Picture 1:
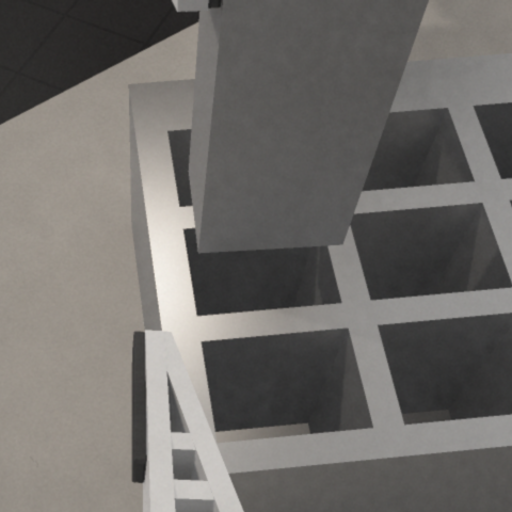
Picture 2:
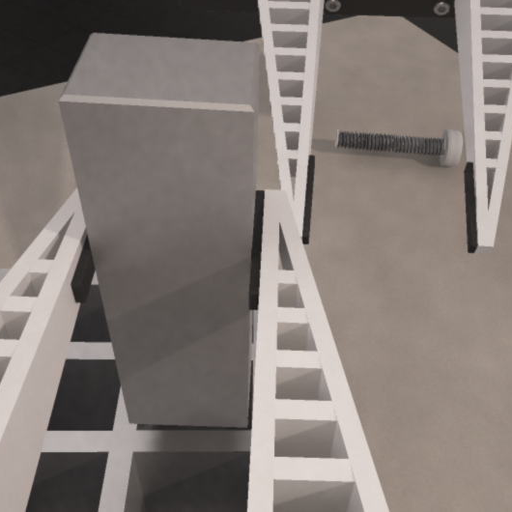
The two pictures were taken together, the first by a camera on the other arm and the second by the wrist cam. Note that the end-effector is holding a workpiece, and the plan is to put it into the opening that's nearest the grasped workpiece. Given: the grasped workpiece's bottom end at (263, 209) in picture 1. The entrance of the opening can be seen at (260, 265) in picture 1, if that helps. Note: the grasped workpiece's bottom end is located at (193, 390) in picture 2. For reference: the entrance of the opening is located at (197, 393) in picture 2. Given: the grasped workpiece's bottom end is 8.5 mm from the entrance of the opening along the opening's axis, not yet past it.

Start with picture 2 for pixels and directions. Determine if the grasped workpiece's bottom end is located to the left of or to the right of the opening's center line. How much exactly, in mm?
1 mm left

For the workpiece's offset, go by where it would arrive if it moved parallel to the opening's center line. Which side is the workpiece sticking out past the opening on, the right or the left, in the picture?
left

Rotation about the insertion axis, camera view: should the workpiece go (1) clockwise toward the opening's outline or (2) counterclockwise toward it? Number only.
2

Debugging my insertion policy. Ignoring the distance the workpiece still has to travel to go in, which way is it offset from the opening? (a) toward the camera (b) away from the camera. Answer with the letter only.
a

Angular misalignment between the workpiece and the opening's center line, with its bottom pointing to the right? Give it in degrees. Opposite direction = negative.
0.0

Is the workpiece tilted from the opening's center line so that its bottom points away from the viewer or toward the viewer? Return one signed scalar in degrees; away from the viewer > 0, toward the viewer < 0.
0.0
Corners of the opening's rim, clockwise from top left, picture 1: (182, 228), (320, 216), (342, 303), (196, 316)
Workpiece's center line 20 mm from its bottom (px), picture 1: (281, 116)
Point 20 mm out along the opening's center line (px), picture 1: (277, 184)
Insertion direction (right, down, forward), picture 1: [0.01, 0.44, 0.90]
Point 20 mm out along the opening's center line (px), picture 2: (193, 337)
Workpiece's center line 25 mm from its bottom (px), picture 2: (186, 311)
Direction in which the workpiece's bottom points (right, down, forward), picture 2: [-0.07, 0.71, 0.70]
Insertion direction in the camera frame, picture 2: [-0.07, 0.71, 0.70]
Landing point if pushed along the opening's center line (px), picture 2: (195, 412)
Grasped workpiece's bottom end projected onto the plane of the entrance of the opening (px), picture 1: (256, 242)

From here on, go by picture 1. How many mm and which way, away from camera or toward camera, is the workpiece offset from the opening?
5 mm away from the camera.

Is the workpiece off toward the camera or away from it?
away

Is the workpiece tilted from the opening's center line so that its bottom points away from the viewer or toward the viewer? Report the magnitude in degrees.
0.0°

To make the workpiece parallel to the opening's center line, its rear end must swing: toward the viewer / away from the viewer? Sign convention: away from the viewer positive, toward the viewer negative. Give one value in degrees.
0.0
